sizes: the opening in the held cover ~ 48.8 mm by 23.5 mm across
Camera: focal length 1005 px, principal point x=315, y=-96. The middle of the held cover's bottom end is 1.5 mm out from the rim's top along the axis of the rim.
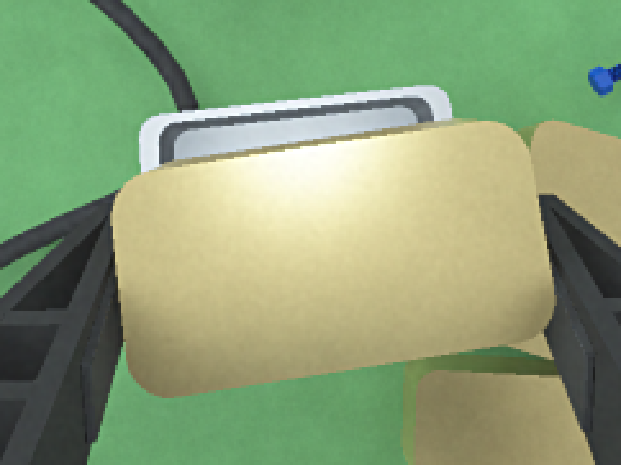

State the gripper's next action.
Swing the held cover's upper end 5° up in the image, pivoting on its bottom. Turn it 2° clockwise, as seen from its upper end. Shift the held cover 3.8 mm left and 7.7 mm up in the image. Then push it straight on.
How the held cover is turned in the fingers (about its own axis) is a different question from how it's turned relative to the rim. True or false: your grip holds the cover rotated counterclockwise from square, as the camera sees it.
True
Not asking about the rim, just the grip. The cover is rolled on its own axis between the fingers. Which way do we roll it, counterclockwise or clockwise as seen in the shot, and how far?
Clockwise, 7°
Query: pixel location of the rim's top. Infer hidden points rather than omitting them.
x=301, y=174
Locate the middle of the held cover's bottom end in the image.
x=327, y=229
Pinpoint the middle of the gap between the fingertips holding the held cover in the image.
x=329, y=229
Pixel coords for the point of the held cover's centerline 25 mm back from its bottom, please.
x=332, y=253
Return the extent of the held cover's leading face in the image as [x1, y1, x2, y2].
[142, 113, 516, 350]
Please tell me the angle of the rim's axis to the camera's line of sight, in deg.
1°
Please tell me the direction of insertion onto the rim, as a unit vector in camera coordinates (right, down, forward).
[-0.02, 0.28, 0.96]
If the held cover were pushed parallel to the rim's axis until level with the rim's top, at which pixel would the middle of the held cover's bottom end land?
x=326, y=228
